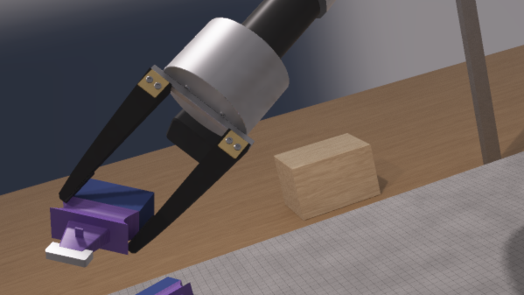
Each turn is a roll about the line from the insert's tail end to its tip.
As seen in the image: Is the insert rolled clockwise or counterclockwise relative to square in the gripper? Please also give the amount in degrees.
counterclockwise, 26 degrees

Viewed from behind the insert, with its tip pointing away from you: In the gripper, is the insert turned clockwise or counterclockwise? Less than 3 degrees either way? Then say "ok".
clockwise

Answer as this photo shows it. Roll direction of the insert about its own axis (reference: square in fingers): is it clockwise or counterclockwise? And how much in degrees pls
counterclockwise, 26 degrees
